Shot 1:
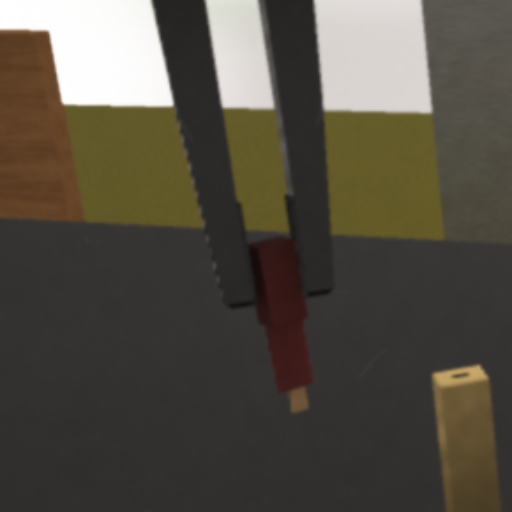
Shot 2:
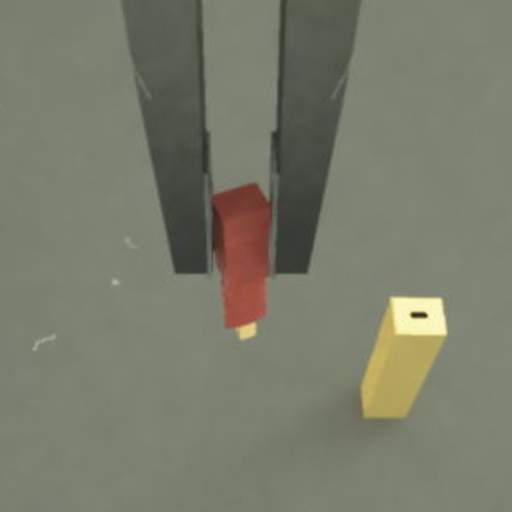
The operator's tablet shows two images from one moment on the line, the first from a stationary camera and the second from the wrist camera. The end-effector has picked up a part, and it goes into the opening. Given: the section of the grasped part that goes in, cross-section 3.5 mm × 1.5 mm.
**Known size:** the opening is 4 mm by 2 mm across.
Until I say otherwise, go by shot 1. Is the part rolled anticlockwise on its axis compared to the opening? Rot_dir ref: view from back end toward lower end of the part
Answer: Yes

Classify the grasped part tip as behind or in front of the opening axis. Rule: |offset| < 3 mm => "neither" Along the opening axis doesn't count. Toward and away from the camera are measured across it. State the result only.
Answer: In front

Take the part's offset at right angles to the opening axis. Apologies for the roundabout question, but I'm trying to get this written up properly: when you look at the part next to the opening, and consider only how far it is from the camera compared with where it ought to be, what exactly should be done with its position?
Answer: Move it farther from the camera

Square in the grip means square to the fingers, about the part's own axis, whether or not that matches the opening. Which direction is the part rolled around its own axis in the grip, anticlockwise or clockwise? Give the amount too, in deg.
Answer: 22° anticlockwise

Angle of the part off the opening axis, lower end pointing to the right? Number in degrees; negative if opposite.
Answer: 3

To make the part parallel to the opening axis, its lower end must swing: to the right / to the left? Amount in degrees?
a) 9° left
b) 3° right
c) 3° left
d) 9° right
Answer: c

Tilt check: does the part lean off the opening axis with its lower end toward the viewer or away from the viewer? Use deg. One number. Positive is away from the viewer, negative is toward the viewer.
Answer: -4

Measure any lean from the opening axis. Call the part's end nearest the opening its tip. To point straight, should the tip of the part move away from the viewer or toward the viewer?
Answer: away

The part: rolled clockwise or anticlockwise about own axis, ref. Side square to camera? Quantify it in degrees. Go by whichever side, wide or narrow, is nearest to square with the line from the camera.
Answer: Hard to tell from this view: somewhere between 5° anticlockwise and 50° anticlockwise. I'd look again from closer, or from another side.
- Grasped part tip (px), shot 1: [300, 409]
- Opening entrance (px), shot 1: [460, 375]
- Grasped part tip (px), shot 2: [246, 334]
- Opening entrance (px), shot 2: [419, 315]
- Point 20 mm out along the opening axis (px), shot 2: [442, 255]
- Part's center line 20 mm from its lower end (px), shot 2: [243, 265]
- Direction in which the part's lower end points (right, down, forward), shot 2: [0.04, 0.50, 0.87]
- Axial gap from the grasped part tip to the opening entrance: 1 mm
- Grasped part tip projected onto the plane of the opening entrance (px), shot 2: [246, 337]
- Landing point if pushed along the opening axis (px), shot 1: [300, 414]
